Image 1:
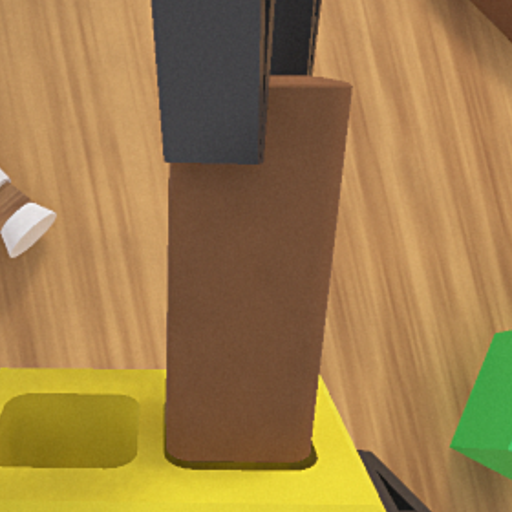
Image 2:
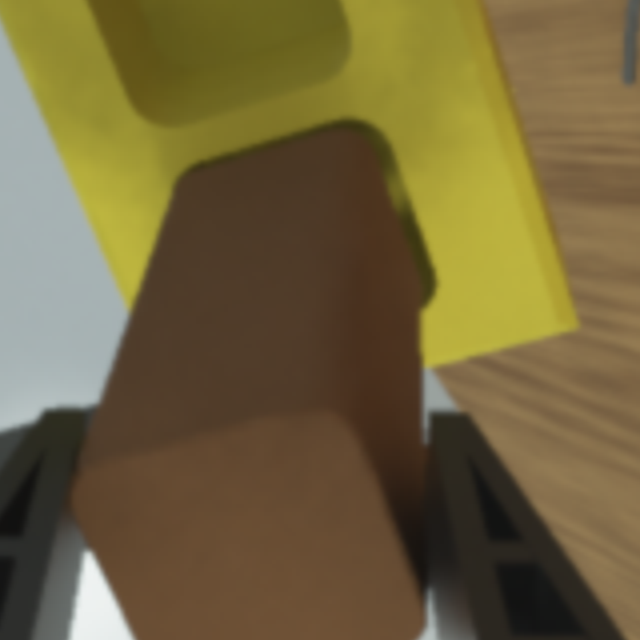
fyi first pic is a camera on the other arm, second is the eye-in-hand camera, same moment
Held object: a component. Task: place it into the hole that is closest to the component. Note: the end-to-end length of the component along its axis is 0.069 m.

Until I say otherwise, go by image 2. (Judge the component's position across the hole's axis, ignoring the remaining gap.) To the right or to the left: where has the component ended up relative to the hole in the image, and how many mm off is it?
To the left, 1 mm
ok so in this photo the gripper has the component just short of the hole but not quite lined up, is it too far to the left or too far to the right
too far to the left
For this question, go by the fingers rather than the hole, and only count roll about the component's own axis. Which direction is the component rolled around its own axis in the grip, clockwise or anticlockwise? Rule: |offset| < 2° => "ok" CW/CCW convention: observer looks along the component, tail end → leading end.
anticlockwise
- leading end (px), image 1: (233, 425)
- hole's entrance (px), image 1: (235, 429)
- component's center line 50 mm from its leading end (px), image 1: (247, 191)
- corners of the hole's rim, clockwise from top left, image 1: (163, 394), (295, 396), (323, 471), (163, 469)
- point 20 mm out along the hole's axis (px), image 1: (241, 345)
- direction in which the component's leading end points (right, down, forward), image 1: [0.00, 0.91, 0.41]
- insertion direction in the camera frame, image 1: [0.00, 0.91, 0.41]
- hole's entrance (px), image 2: (304, 241)
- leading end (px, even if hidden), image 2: (296, 243)
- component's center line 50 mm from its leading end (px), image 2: (265, 447)
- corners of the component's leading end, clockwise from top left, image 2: (164, 182), (361, 122), (426, 303), (236, 355)
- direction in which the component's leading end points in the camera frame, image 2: [0.10, -0.41, 0.91]
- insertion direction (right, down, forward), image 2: [0.10, -0.41, 0.91]
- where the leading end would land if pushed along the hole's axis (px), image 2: (297, 239)
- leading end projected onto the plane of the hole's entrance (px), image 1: (232, 431)
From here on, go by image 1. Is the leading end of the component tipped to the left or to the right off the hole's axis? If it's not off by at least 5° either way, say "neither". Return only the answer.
neither
